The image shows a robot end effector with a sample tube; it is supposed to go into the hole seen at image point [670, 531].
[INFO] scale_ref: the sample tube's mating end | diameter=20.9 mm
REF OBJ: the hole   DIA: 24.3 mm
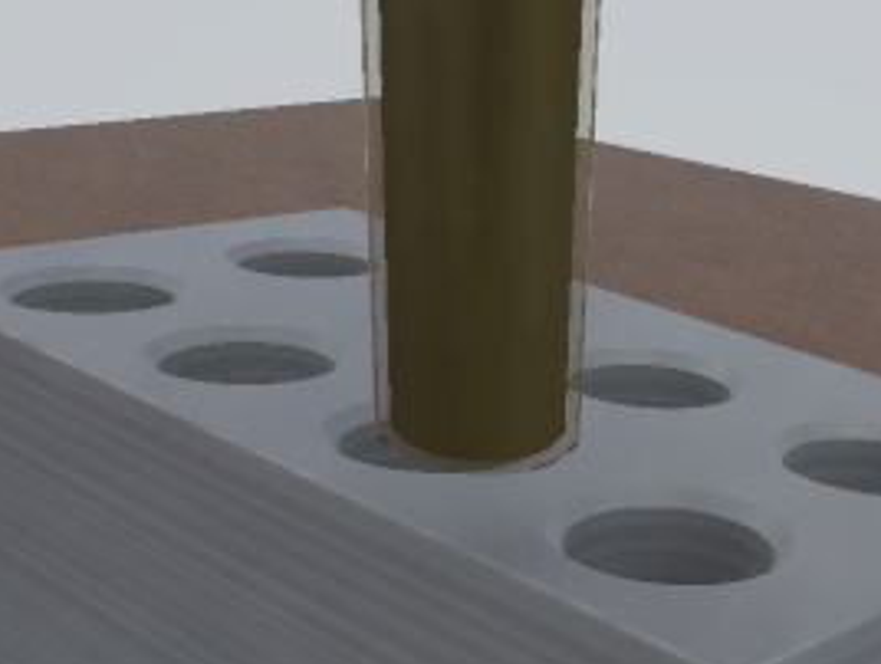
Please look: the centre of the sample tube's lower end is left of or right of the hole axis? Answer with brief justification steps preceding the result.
Tip at [478, 439], hole at [670, 531]
Gap along the axis ≈ 11.5 mm
Pushed straight in, it lands at [478, 543]
Its miss has a component of 191.7 px left
Scale that way ≈ 9.15 px/mm
Offset = 191.7 / 9.15 = 21.0 mm
Final answer: Left

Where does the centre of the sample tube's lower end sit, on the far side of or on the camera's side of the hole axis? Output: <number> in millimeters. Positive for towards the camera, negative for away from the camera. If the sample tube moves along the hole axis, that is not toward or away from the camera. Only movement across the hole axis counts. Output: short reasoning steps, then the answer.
Tip at [478, 439], hole at [670, 531]
Gap along the axis ≈ 11.5 mm
Pushed straight in, it lands at [478, 543]
Its miss has a component of 21.8 px towards the camera
Scale that way ≈ 3.63 px/mm
Offset = 21.8 / 3.63 = 6.0 mm
Final answer: 6.0

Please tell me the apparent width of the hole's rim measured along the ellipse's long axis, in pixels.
216

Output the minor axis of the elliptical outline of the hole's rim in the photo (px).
84

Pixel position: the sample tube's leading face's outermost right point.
[569, 445]

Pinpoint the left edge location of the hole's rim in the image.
[562, 526]

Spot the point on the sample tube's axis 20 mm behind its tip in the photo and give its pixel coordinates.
[479, 238]

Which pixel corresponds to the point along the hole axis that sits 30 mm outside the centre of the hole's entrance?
[691, 254]
